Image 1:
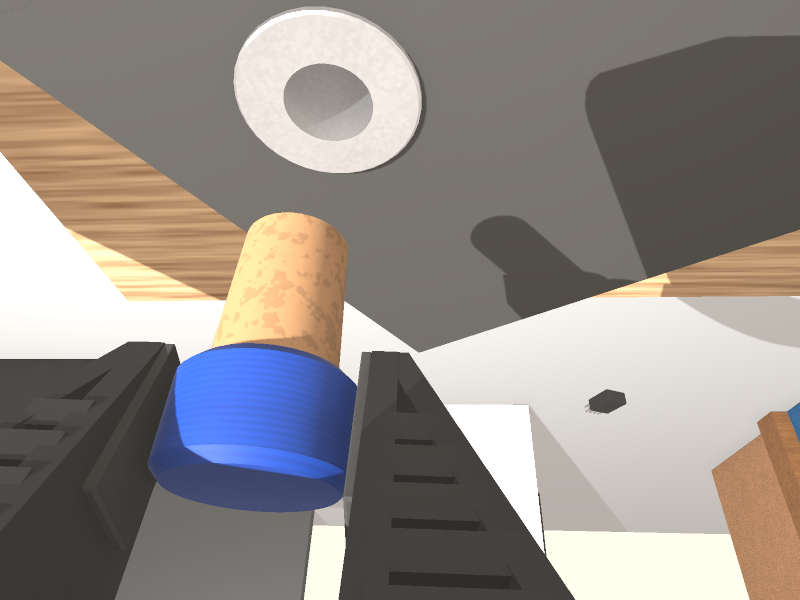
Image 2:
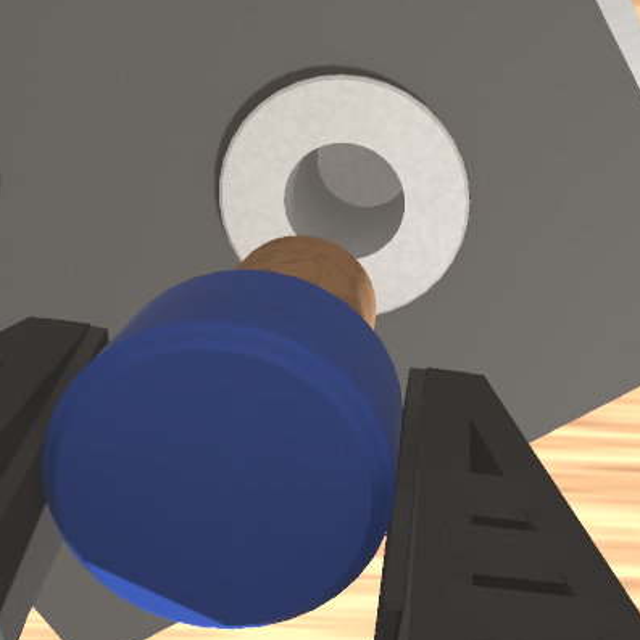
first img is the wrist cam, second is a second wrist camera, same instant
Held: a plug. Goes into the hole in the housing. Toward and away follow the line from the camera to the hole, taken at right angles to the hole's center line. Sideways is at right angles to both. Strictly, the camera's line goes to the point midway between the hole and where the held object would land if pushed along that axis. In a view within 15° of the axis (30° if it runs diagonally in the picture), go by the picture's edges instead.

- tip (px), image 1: (298, 247)
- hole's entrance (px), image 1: (328, 104)
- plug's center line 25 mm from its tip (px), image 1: (253, 482)
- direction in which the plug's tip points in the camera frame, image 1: [0.03, -0.82, 0.58]
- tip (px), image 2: (302, 305)
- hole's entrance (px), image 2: (344, 202)
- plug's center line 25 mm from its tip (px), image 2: (218, 487)
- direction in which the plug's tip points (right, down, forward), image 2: [-0.03, -0.28, 0.96]
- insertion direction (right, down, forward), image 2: [-0.03, -0.28, 0.96]
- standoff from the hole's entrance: 27.4 mm
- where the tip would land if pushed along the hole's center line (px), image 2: (343, 216)
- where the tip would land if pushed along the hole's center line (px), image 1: (326, 95)
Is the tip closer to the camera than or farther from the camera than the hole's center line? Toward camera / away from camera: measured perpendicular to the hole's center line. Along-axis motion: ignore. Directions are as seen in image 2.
farther
